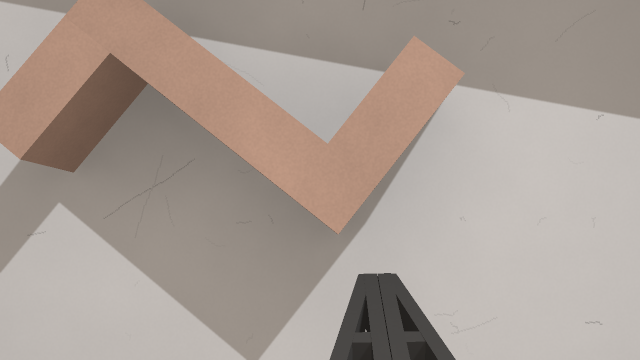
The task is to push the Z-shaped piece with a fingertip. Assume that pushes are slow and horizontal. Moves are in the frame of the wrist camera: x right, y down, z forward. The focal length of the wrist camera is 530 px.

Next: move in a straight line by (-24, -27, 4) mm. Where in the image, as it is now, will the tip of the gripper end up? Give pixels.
(283, 182)

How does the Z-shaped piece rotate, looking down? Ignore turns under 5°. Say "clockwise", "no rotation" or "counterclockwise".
no rotation
